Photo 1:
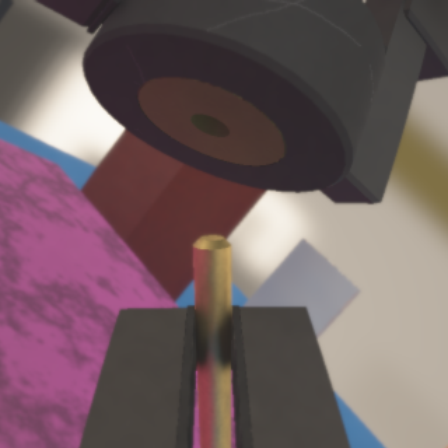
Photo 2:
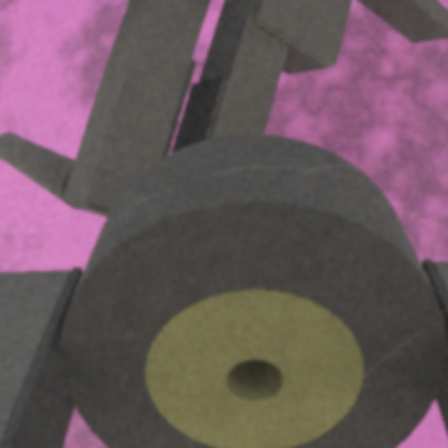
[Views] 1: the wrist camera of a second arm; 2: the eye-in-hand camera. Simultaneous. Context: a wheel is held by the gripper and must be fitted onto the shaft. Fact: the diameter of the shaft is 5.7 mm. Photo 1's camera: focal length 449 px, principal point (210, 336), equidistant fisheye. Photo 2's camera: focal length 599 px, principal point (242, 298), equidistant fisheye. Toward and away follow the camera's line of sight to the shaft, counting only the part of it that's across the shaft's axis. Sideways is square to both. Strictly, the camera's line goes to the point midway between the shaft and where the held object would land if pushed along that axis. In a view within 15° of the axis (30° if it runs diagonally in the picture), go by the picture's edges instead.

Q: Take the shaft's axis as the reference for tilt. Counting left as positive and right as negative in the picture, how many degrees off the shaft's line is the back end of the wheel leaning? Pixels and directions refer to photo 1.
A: -23°
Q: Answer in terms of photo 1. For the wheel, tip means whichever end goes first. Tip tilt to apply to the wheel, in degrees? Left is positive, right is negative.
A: -23°
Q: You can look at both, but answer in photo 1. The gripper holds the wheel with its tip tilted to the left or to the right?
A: The tip is tilted to the left.
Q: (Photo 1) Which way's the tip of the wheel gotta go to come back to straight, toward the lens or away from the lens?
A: Away
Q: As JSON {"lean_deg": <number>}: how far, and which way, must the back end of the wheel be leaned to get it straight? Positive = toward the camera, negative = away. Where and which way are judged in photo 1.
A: {"lean_deg": 26}
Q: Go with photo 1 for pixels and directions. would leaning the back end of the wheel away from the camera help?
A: no
